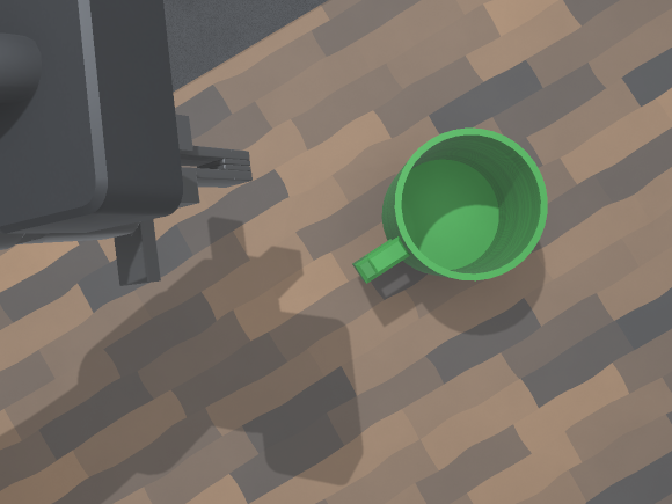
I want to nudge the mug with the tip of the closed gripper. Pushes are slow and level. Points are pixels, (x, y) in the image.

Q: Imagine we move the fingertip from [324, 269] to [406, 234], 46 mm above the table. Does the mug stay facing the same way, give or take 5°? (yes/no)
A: yes

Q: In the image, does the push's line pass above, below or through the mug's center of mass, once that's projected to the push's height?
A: Through it

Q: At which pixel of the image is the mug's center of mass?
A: [444, 216]

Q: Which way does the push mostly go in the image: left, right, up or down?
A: right
